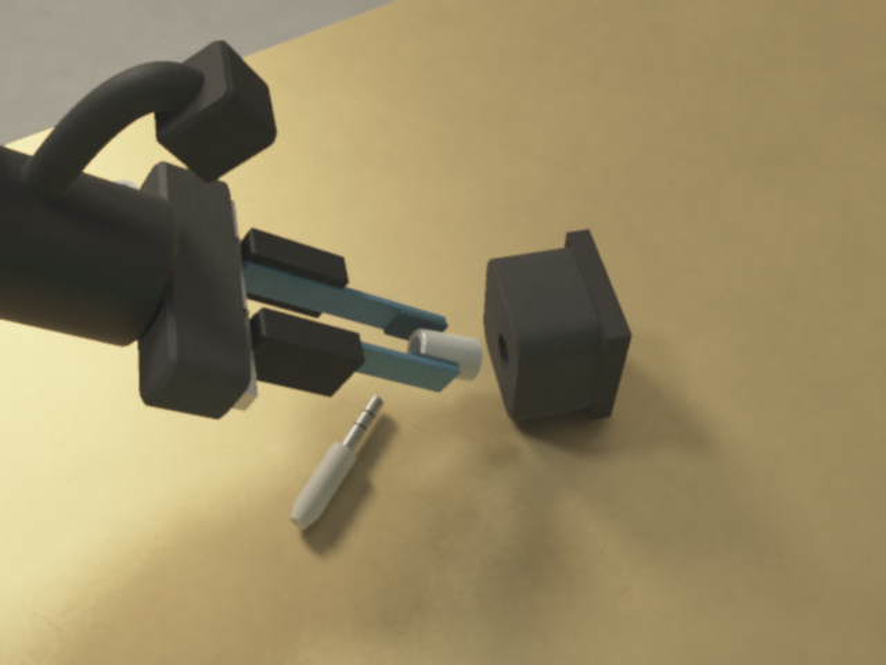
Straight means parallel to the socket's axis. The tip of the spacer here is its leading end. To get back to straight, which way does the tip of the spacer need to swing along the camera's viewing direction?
Toward the camera
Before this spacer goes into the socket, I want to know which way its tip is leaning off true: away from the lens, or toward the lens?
Away from the lens
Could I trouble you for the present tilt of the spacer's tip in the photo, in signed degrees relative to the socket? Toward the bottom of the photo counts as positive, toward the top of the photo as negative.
+17.1°
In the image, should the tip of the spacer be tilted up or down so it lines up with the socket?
up
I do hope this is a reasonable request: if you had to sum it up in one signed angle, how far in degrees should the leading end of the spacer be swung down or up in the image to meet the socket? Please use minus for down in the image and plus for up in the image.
+17.1°
